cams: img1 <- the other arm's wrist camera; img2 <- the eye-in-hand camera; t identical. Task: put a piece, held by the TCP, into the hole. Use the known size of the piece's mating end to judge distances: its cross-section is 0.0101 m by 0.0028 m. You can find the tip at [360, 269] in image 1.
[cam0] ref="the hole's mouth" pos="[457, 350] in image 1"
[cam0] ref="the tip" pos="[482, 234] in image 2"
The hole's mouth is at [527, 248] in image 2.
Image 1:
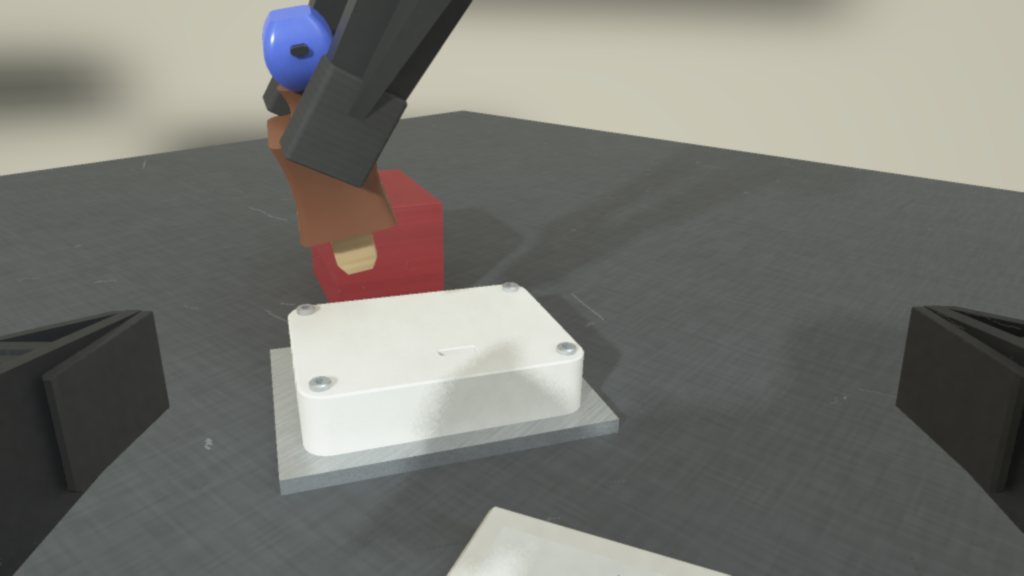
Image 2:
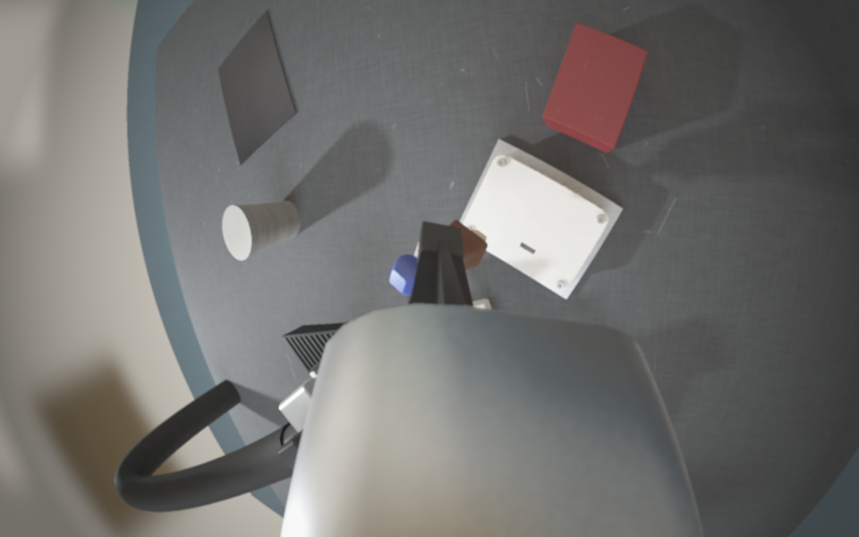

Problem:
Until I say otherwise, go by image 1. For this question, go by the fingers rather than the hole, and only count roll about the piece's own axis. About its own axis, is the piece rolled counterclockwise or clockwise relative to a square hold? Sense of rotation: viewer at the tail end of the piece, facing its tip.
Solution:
Clockwise

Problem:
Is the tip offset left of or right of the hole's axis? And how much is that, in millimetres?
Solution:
Left, 25 mm

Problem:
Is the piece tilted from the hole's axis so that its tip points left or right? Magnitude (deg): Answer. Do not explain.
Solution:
Right, 8.3°

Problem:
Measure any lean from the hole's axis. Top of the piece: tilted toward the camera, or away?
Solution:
Toward

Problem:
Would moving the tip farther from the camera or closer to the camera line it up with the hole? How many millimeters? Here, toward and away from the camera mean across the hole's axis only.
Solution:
Farther, 4 mm

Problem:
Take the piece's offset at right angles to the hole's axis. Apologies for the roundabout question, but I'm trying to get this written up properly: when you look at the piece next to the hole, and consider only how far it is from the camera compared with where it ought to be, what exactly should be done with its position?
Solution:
Move it farther from the camera

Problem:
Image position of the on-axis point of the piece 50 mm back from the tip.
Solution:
[309, 82]

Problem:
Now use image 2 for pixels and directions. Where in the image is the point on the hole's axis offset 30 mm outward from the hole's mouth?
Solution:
[520, 261]

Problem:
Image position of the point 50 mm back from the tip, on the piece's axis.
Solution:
[421, 268]

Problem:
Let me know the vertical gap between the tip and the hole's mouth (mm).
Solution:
26 mm

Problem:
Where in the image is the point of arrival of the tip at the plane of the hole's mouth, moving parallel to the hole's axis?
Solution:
[493, 226]

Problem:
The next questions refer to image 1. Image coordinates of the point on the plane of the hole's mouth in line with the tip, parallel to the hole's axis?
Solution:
[365, 361]
